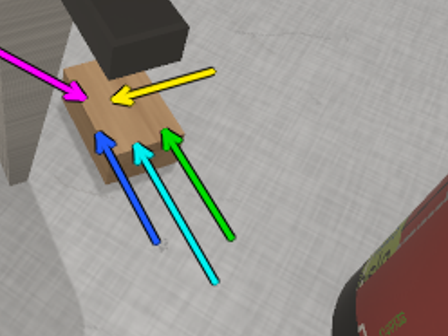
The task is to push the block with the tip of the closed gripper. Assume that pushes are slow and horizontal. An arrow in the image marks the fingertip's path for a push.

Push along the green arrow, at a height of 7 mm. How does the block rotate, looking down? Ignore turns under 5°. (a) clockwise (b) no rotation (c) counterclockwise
c
